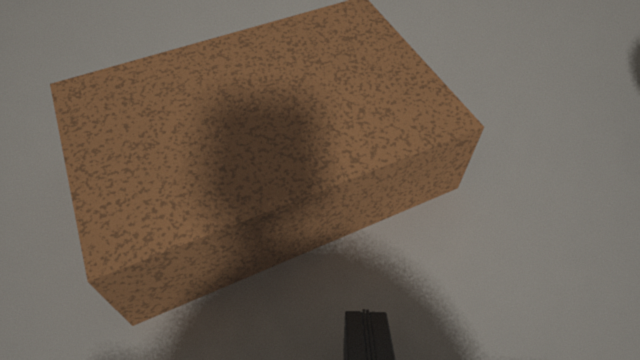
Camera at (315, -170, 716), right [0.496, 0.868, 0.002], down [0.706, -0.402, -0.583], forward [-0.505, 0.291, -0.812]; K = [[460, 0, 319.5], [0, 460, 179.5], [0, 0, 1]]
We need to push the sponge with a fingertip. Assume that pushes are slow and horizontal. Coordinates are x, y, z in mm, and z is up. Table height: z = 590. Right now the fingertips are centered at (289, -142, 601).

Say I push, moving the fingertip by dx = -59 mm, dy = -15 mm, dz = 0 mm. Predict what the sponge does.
It slides, and turns clockwise by about 25° (seen from above).

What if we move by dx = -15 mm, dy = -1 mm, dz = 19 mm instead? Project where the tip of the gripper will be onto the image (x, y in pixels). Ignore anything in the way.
(333, 249)

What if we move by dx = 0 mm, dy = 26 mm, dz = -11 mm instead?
(438, 296)

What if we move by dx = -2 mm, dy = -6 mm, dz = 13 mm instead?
(339, 315)
